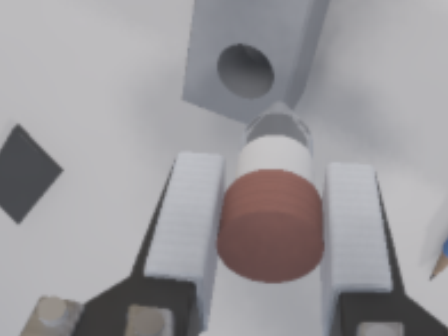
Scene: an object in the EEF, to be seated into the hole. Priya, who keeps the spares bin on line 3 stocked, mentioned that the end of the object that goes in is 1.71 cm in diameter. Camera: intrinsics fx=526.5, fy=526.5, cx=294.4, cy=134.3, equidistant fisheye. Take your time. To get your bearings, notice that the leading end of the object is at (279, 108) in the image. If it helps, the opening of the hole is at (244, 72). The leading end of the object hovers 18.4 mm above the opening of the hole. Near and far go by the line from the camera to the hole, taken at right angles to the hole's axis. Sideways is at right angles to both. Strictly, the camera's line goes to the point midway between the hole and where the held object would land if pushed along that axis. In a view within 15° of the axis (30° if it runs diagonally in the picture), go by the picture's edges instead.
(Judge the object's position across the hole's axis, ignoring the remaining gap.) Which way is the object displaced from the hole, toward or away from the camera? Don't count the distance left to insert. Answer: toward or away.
toward
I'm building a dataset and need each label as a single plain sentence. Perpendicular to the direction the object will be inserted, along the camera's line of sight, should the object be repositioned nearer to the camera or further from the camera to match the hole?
It should be repositioned further from the camera.
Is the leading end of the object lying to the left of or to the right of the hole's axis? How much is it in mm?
Right, 14 mm
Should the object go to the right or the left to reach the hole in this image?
The left
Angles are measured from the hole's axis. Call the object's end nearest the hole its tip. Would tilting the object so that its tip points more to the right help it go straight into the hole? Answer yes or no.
yes
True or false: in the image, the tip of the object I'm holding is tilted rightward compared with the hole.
False
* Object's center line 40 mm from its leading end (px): (272, 214)
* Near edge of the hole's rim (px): (259, 50)
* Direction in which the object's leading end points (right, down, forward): [0.01, -0.58, 0.82]
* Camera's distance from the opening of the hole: 15.9 cm
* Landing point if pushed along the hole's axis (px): (299, 77)
